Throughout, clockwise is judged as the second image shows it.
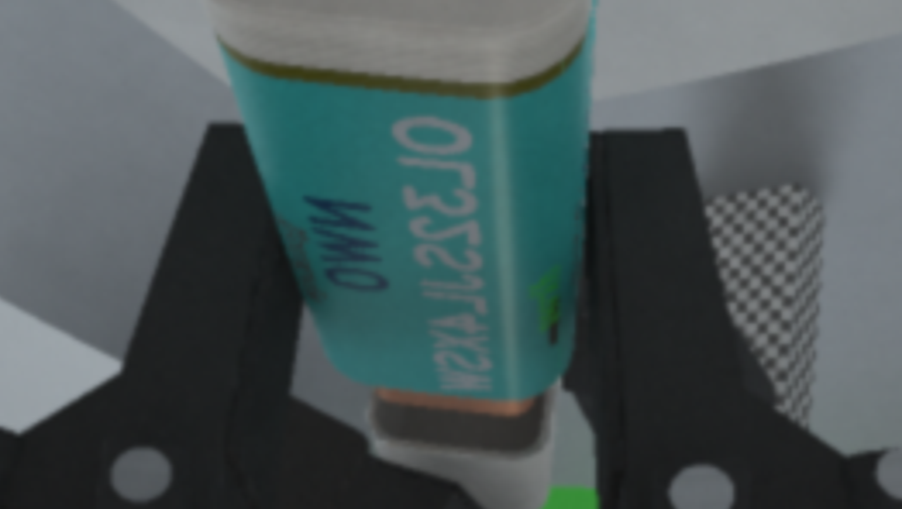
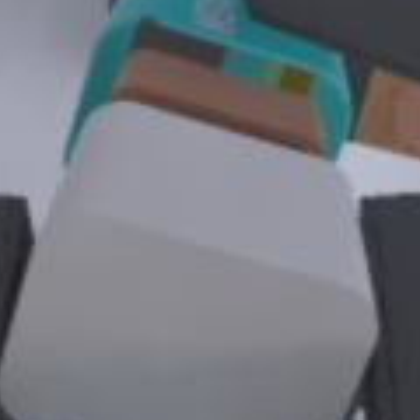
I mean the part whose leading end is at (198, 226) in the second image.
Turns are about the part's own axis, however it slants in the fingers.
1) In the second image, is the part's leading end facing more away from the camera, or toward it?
away
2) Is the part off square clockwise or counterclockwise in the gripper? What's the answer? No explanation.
clockwise
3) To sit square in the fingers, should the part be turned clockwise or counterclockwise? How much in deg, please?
counterclockwise, 18 degrees
